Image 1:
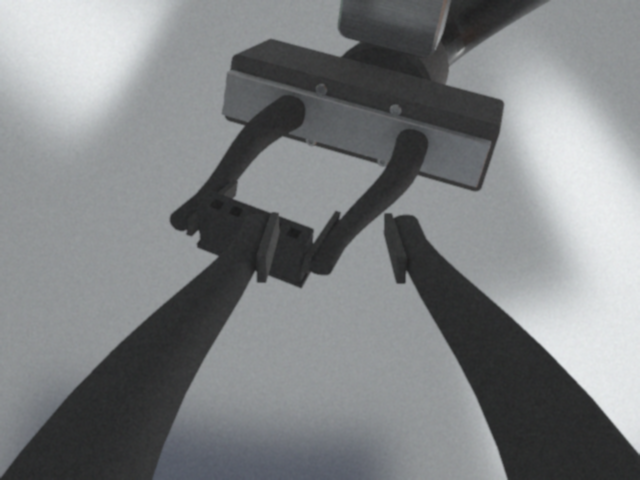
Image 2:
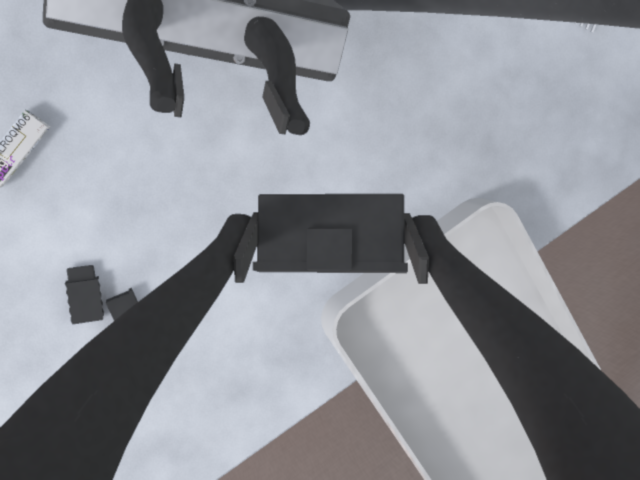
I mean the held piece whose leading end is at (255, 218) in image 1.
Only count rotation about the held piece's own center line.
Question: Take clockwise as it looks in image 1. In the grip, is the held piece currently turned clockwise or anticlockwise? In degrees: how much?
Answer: 4.4° clockwise
